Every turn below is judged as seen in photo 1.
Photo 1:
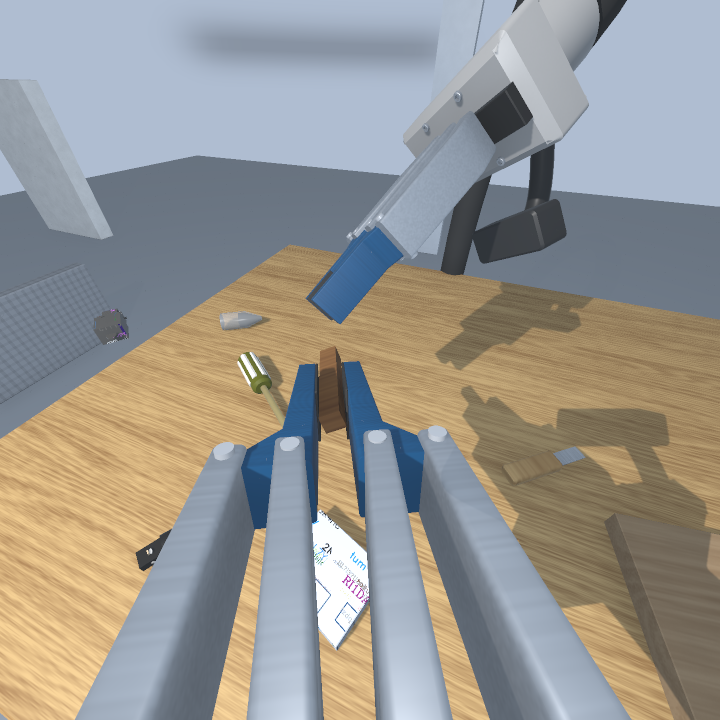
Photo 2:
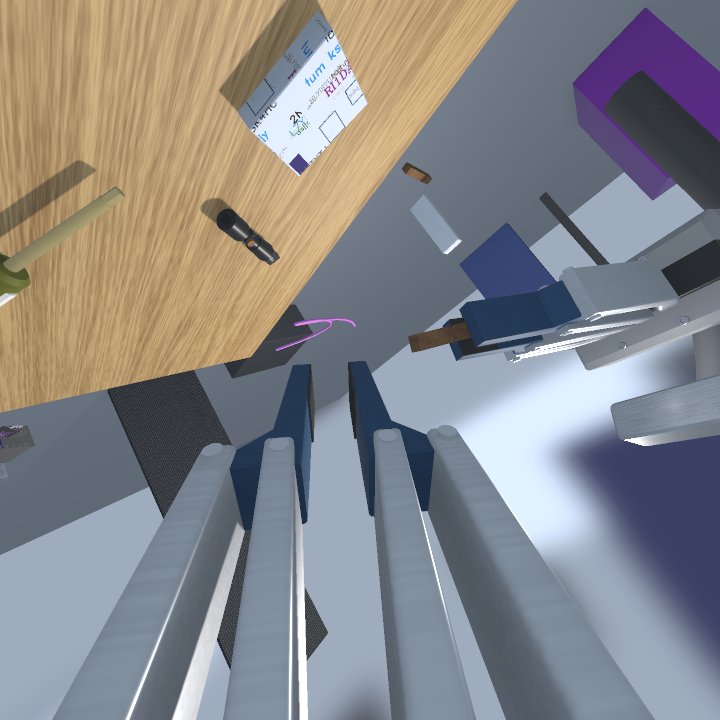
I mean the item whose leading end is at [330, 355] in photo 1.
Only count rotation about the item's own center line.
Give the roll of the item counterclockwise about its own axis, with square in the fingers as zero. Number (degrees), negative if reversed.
+18
